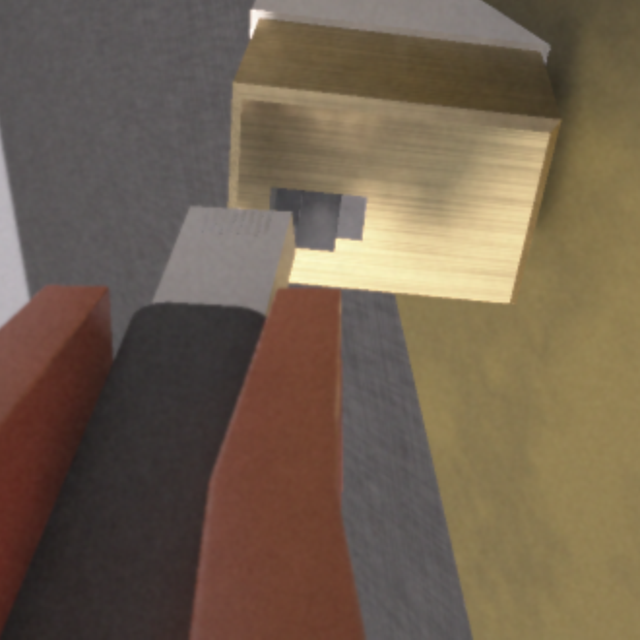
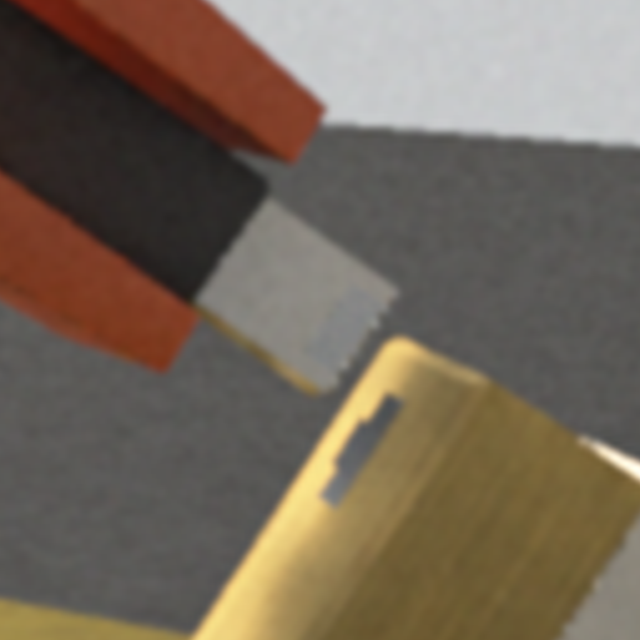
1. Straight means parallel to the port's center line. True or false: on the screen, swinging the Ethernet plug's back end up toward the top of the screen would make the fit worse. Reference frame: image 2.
True
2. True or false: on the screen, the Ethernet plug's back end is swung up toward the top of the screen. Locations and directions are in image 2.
True
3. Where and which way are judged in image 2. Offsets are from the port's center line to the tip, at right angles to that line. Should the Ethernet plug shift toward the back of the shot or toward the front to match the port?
Toward the back
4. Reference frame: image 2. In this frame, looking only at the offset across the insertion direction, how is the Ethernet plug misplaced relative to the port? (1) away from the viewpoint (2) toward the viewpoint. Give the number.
2
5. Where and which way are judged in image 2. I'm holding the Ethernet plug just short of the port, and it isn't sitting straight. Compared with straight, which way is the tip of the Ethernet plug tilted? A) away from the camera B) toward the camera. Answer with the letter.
B
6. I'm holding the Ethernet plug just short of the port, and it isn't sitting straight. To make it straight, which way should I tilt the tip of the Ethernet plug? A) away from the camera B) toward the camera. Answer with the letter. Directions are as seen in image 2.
A
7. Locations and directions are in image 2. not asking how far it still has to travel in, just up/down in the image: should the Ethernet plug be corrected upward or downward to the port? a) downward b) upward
a
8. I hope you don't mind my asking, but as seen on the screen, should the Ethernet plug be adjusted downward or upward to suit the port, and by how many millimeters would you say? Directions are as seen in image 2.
Downward, 7.9 mm
